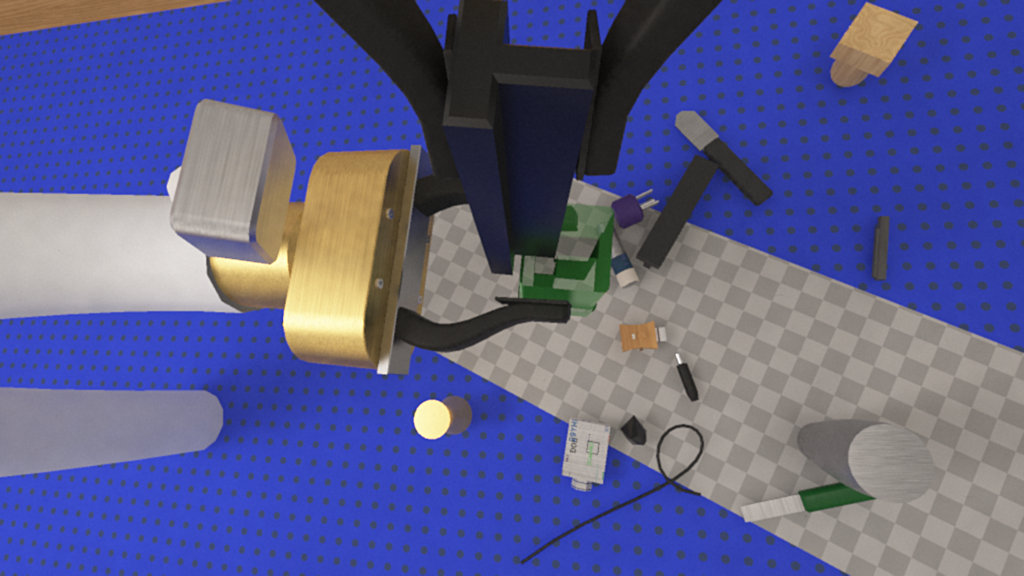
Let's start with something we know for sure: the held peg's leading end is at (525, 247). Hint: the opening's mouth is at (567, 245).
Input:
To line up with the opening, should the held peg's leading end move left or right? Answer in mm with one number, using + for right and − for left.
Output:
16.4
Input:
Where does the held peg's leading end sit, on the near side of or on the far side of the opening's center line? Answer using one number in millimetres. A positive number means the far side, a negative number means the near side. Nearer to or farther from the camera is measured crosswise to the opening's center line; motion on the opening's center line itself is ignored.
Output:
-3.5
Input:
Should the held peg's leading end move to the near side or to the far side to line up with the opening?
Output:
far side
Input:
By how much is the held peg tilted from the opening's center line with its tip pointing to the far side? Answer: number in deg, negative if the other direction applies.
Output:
0
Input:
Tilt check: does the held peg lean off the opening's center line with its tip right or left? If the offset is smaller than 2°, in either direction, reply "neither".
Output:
neither
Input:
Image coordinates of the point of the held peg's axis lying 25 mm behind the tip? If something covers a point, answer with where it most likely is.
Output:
(524, 227)
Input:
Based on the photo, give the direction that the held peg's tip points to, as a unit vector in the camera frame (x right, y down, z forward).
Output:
[0.03, 0.19, 0.98]
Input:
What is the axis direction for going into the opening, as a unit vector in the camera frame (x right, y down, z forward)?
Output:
[0.03, 0.19, 0.98]
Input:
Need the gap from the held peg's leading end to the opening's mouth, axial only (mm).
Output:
1.3
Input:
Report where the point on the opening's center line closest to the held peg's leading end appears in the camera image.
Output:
(567, 244)
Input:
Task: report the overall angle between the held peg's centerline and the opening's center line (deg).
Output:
0
